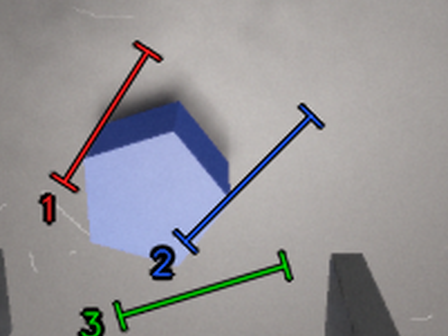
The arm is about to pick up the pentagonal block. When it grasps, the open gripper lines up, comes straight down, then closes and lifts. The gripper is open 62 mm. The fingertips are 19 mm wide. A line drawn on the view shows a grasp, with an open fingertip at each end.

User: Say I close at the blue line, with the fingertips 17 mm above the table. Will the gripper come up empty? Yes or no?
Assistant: Yes
